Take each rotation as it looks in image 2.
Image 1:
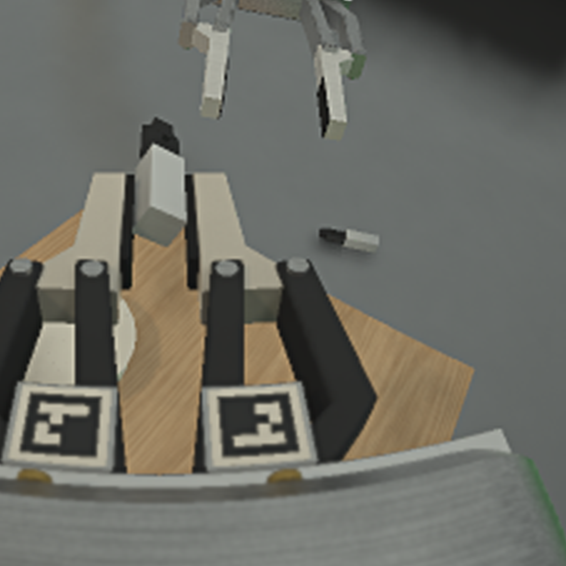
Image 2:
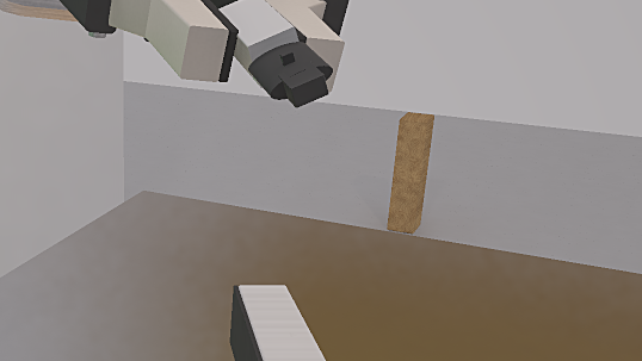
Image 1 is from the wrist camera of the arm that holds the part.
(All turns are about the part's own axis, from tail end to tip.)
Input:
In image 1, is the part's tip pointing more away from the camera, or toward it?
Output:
away

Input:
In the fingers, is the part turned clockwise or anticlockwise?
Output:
anticlockwise

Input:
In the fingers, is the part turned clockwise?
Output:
no

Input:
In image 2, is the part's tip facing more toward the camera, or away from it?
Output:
toward
